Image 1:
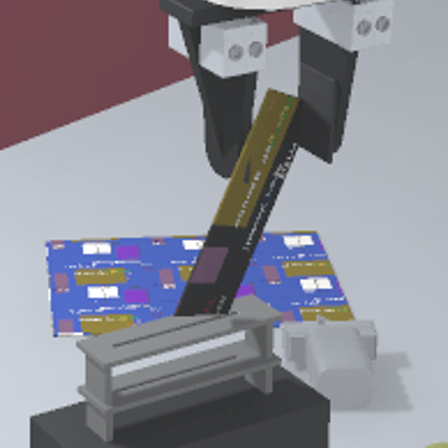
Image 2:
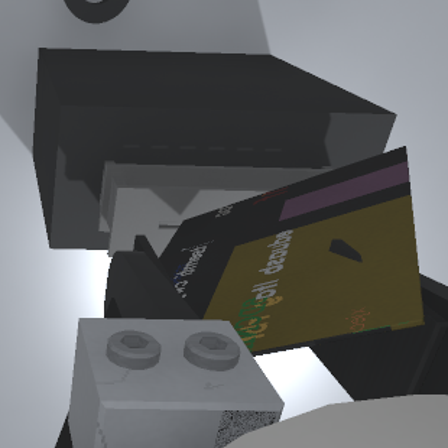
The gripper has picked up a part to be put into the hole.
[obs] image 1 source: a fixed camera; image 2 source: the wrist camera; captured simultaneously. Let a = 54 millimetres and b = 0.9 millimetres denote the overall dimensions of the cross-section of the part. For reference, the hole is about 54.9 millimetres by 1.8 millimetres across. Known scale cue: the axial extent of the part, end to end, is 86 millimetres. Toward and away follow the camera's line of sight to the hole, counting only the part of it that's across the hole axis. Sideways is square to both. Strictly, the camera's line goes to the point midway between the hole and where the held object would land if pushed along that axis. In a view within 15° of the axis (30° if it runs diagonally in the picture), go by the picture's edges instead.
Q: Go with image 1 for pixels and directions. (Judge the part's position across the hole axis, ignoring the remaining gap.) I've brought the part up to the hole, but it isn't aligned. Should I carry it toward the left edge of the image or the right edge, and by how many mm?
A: The left edge, 9.1 mm
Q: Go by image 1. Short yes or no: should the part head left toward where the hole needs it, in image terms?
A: Yes
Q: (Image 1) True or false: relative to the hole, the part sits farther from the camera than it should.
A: False
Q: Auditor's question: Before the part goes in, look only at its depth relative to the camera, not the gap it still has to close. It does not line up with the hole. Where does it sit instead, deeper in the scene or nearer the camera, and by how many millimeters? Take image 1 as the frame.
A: Nearer the camera, 13.0 mm
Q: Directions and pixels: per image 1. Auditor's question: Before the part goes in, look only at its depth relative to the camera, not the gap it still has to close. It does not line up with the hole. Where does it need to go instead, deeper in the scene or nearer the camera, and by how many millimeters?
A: Deeper in the scene, 13.0 mm
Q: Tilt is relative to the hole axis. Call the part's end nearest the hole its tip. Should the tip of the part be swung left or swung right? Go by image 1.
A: It should be swung right.
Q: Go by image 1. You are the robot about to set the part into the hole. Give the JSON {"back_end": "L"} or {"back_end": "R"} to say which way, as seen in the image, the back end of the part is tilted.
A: {"back_end": "R"}
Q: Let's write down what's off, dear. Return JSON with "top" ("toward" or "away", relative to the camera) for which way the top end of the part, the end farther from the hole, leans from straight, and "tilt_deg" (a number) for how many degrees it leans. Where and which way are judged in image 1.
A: {"top": "away", "tilt_deg": 16}
